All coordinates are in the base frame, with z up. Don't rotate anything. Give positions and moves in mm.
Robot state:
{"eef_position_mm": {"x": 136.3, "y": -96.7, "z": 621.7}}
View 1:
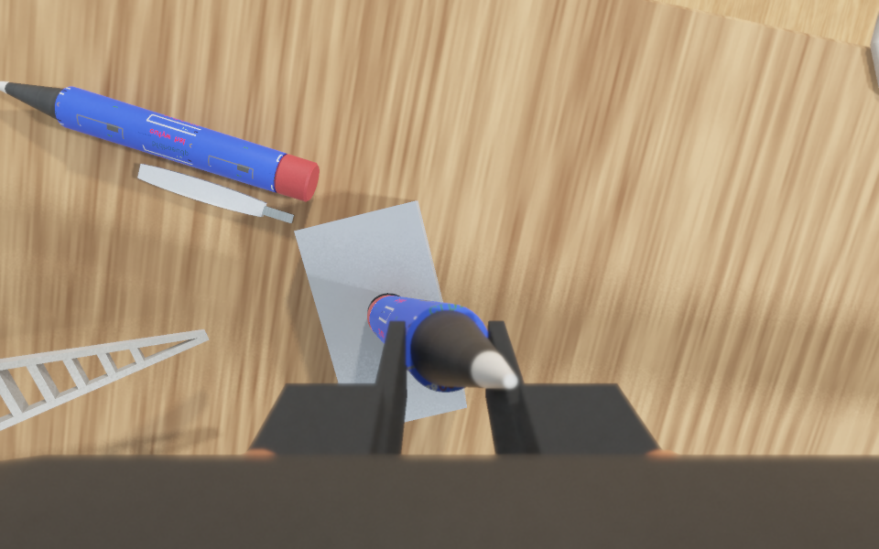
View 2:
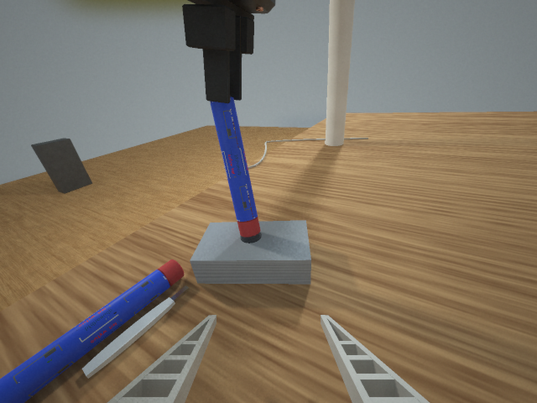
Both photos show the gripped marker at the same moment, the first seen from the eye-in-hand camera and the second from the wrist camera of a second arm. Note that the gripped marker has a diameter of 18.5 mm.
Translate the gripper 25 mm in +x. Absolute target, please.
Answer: {"x": 161.3, "y": -96.7, "z": 621.7}
